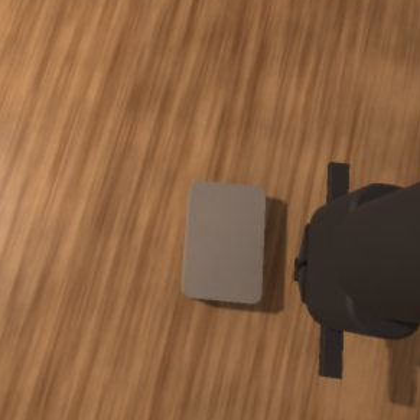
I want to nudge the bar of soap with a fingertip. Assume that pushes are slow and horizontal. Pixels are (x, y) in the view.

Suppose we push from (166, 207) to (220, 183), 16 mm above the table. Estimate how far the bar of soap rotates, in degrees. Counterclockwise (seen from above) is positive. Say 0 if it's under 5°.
-29
